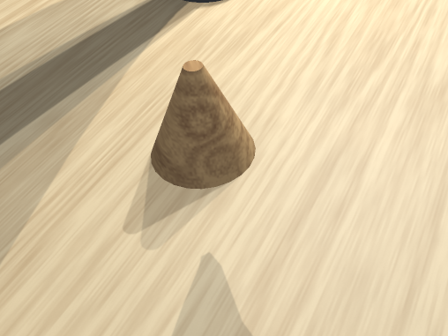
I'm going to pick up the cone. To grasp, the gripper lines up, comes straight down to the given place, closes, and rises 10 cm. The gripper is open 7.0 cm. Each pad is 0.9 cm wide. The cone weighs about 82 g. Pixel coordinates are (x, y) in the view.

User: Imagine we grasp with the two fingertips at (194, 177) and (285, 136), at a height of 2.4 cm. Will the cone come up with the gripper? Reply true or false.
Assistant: false
